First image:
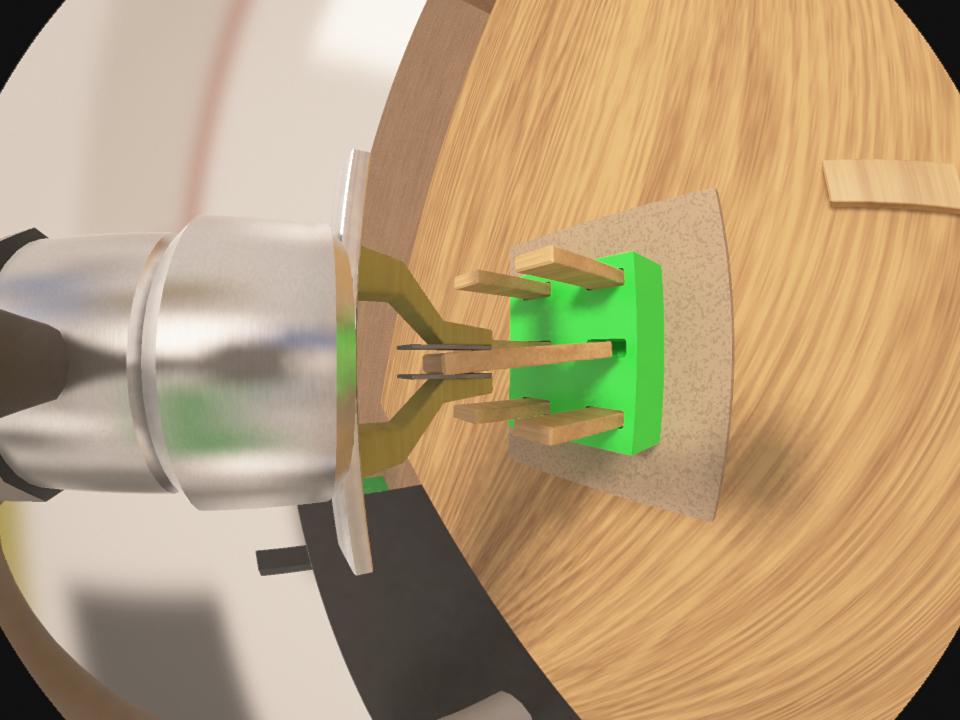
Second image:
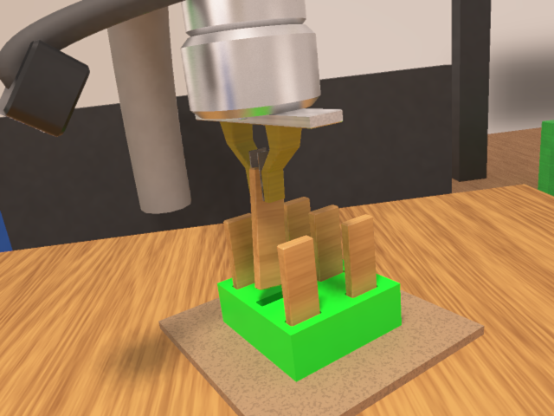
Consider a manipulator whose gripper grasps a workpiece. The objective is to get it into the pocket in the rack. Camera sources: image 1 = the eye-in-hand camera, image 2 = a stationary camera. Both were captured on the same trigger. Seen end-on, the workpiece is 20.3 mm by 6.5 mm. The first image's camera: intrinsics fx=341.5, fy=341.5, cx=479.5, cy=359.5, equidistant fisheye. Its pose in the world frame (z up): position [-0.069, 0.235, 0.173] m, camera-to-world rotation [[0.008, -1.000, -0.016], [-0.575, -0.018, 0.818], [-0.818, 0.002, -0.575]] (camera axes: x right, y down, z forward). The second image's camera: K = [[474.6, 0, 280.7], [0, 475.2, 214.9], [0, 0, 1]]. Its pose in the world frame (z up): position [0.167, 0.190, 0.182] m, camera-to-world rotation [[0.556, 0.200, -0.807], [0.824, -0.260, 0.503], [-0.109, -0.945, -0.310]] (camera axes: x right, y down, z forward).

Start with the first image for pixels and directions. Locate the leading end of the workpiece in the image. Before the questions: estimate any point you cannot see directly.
[595, 349]
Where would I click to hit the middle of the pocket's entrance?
[605, 348]
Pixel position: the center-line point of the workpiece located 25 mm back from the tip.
[551, 353]
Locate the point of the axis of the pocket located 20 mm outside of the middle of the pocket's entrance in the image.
[578, 346]
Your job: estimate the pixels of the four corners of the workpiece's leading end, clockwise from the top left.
[580, 345], [611, 343], [611, 355], [581, 355]
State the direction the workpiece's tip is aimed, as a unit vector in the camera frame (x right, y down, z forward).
[0.89, -0.08, 0.45]
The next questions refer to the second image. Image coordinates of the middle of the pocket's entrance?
[273, 298]
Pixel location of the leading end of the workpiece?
[271, 286]
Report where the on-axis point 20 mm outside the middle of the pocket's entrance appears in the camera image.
[269, 269]
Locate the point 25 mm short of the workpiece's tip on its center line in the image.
[269, 247]
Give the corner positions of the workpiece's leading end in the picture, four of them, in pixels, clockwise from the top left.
[256, 288], [281, 282], [285, 283], [260, 290]
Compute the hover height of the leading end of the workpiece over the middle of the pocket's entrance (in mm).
8.0
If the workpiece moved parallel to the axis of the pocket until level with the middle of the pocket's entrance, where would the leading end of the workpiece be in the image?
[272, 297]
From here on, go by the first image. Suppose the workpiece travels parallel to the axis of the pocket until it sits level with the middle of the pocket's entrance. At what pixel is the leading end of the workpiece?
[605, 350]
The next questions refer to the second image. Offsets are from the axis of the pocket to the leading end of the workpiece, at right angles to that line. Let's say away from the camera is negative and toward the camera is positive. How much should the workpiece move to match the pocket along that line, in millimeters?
+0.9 mm
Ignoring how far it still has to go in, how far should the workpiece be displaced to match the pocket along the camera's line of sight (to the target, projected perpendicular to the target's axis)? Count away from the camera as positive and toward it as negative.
-0.9 mm
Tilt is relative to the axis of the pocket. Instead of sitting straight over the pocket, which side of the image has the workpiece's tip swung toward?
Left
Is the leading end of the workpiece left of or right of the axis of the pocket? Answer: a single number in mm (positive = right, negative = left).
-0.4
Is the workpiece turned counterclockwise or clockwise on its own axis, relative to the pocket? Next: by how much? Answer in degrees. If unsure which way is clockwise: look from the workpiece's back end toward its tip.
1 degree counterclockwise
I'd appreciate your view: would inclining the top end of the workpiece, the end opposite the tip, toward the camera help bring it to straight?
Yes
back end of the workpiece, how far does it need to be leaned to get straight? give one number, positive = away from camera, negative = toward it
-8°
